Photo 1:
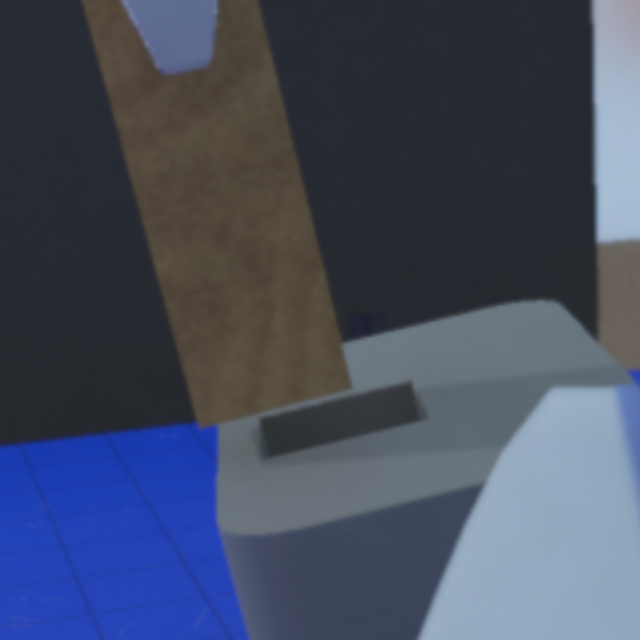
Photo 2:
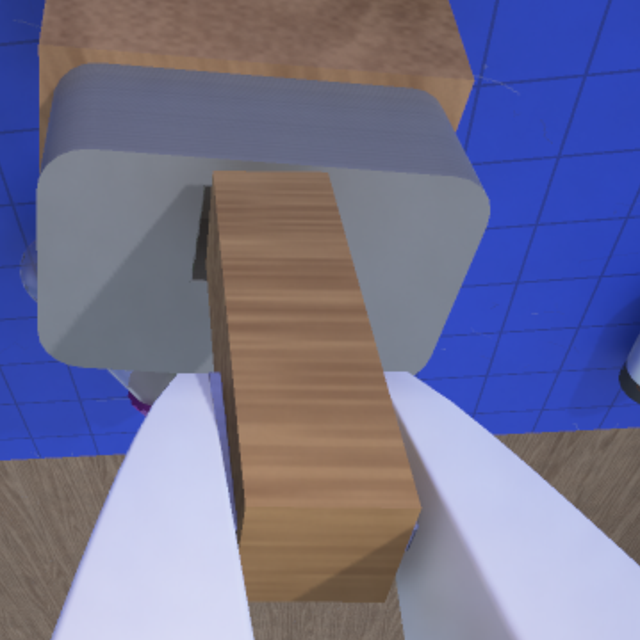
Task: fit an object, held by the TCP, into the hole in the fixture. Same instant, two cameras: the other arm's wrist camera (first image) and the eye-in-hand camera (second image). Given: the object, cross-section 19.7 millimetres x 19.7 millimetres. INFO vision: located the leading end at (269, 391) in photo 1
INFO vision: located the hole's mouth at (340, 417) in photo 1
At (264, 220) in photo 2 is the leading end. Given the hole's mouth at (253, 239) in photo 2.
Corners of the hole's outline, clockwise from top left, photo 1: (259, 417), (410, 379), (428, 418), (262, 459)
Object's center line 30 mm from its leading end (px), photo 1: (210, 166)
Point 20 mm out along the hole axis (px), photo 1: (303, 271)
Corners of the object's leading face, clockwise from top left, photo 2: (212, 170), (328, 172), (311, 265), (205, 264)
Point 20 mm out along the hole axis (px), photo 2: (263, 306)
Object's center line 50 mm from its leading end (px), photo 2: (297, 423)
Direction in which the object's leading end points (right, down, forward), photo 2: [0.00, -0.71, 0.71]
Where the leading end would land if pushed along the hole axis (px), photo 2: (261, 203)
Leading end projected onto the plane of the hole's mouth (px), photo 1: (279, 432)
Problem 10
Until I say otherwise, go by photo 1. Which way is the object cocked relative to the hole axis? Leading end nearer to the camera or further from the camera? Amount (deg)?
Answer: 0°
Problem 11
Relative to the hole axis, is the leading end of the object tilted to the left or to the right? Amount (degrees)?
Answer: 0°
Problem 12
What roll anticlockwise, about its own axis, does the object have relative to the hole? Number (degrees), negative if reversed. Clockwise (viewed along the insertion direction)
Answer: 4
